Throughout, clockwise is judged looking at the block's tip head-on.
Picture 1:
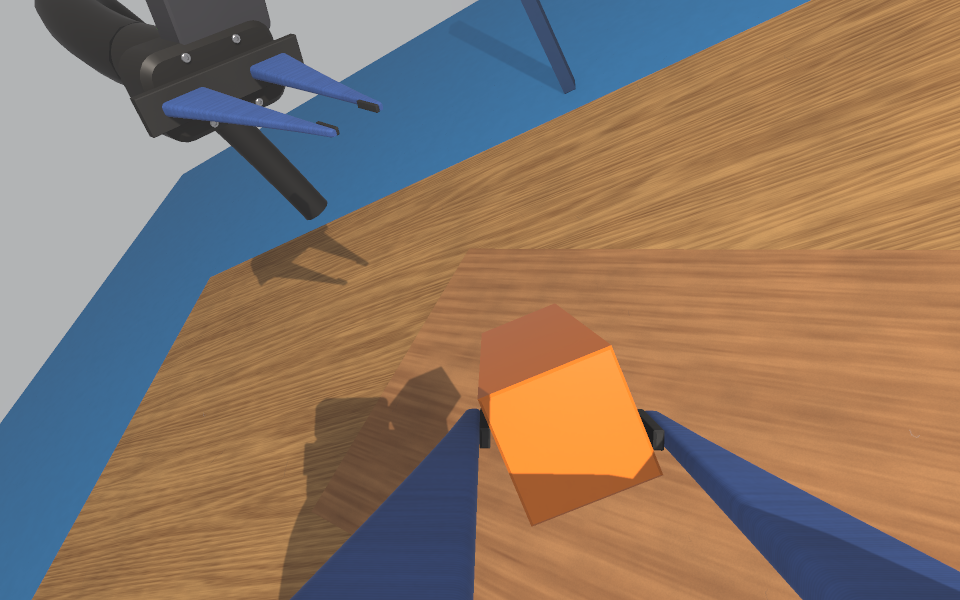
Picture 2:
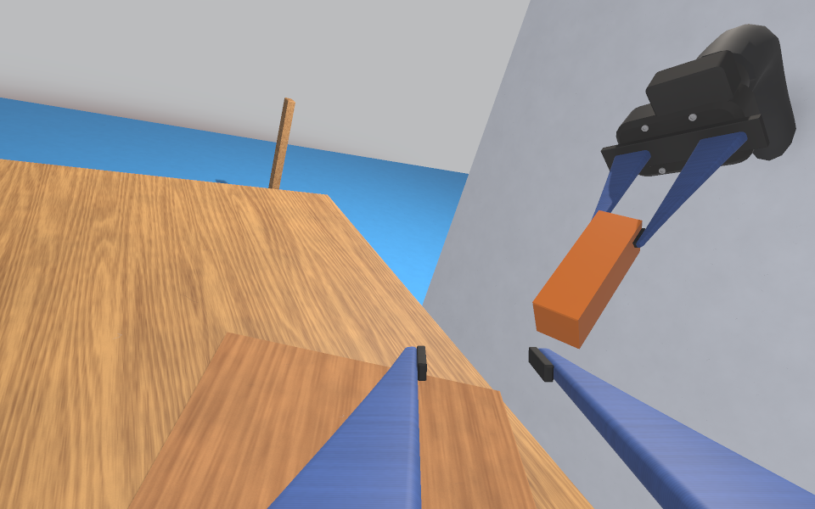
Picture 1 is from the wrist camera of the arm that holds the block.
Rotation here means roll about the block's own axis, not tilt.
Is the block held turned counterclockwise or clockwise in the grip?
clockwise
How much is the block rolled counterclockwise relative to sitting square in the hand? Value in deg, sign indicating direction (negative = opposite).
-23.0
